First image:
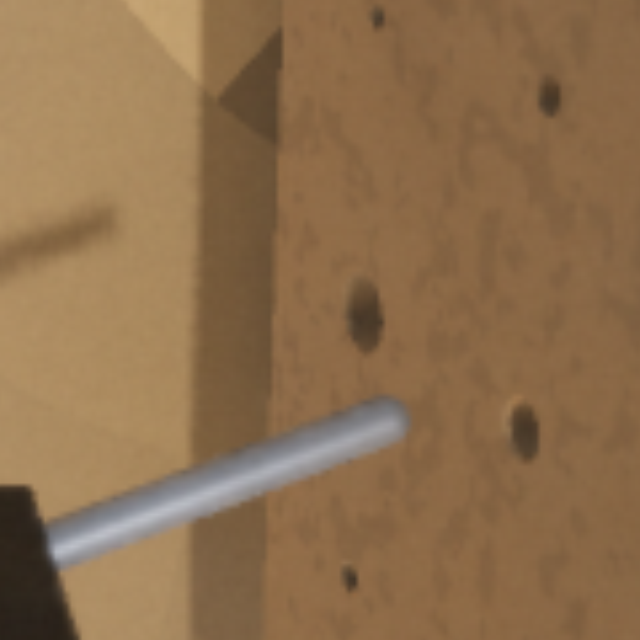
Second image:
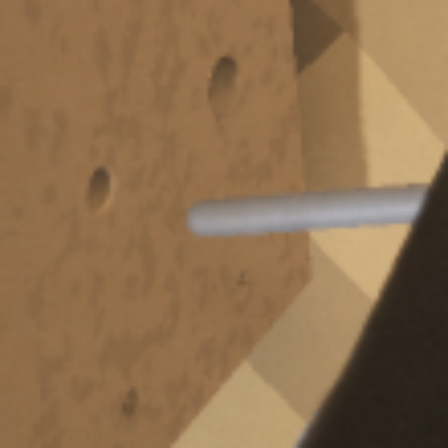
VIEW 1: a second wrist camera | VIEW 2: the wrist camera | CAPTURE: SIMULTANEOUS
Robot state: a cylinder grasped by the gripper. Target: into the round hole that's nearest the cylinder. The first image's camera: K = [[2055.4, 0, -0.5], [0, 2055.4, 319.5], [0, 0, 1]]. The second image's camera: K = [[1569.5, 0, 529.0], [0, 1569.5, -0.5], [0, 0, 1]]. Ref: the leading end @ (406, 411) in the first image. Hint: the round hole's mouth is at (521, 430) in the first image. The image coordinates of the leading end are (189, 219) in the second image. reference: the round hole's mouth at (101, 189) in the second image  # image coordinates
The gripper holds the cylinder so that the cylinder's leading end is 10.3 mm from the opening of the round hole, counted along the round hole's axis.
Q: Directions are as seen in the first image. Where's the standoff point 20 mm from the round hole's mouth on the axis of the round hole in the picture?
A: (303, 465)
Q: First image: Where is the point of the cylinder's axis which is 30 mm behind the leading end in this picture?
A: (71, 539)
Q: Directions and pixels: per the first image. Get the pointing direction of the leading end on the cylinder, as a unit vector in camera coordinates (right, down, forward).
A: [0.93, -0.33, 0.19]
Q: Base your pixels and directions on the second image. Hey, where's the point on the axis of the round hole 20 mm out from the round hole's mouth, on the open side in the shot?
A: (261, 214)
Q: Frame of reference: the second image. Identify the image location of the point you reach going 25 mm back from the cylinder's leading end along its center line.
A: (388, 205)
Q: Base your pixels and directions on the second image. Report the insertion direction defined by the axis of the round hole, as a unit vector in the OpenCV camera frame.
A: [-0.95, -0.10, 0.29]
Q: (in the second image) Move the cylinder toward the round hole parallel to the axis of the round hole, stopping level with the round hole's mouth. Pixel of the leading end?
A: (109, 207)
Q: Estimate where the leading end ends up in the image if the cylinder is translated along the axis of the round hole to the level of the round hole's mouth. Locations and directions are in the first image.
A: (516, 394)
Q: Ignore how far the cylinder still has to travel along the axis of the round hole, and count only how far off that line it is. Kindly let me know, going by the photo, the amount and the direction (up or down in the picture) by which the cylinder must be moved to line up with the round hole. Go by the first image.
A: Down, 3.0 mm
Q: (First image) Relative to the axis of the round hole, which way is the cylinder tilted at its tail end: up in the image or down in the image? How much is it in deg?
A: down, 11°
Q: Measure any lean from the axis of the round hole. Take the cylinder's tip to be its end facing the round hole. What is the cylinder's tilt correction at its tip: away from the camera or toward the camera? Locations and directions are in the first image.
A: The tip needs 6° away from the camera.
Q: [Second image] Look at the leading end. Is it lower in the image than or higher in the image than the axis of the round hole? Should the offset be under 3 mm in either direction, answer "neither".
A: neither
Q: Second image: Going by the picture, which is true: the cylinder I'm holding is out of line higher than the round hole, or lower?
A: lower
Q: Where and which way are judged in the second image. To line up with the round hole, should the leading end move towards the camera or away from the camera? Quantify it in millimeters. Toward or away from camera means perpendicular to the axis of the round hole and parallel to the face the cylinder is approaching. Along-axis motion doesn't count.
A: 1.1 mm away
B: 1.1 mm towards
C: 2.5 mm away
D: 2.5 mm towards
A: D
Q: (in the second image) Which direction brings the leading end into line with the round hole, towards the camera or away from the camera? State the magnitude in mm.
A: towards, 2.5 mm
